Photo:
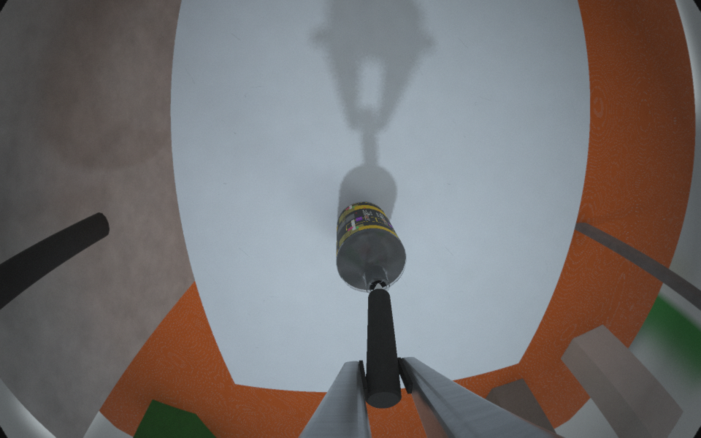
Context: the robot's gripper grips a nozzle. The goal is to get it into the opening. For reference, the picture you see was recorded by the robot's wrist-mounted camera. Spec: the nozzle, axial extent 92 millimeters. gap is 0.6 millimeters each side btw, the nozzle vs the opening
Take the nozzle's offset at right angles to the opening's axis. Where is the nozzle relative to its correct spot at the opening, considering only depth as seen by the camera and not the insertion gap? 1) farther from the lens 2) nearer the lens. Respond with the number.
2
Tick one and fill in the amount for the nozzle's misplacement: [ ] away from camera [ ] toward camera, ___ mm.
Toward camera, 3.2 mm
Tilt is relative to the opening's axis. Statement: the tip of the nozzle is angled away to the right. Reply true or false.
true
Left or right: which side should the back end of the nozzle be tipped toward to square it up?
Right
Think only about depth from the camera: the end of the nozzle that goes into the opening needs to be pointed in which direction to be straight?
Toward the camera
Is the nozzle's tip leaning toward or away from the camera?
It's leaning away from the camera.
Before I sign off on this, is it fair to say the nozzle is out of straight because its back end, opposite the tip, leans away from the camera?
No
